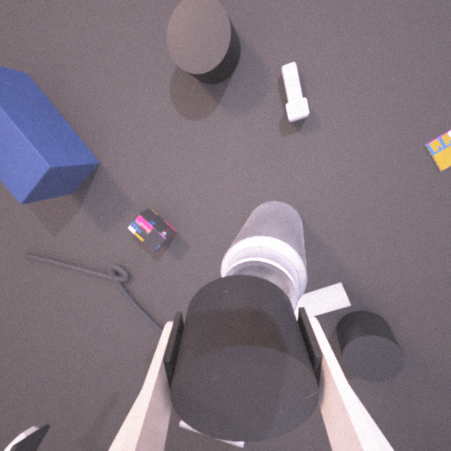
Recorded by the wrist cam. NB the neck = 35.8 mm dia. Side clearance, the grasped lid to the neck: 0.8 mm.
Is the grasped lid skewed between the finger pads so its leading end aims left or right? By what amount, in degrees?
0.0°
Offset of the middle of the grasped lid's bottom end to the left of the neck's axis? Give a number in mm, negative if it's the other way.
4.3
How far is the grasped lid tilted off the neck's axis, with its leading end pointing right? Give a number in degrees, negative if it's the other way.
-14.6
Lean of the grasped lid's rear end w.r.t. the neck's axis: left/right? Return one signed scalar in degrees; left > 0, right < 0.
-14.6
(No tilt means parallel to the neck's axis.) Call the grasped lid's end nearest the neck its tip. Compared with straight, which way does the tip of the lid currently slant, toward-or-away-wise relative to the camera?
Toward the camera
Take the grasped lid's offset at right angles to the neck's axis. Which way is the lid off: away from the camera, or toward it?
away
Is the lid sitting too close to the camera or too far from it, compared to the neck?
Too far
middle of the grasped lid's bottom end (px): [240, 318]
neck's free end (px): [257, 295]
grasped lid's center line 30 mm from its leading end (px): [243, 395]
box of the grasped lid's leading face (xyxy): [187, 274, 293, 356]
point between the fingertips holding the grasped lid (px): [240, 328]
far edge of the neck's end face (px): [248, 324]
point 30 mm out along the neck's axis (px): [245, 341]
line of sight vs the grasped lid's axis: 43.6°
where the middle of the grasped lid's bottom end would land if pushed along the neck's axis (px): [247, 293]
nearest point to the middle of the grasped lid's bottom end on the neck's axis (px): [251, 320]
